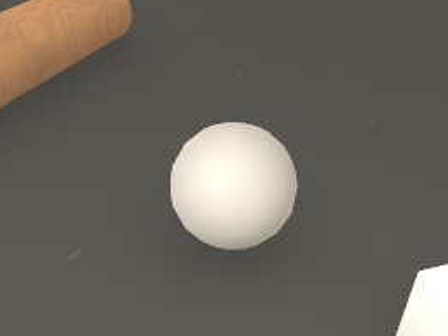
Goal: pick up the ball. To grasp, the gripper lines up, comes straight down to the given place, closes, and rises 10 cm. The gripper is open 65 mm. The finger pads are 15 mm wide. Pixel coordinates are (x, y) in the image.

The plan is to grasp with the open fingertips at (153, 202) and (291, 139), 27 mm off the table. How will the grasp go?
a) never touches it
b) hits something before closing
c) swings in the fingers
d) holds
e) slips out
d
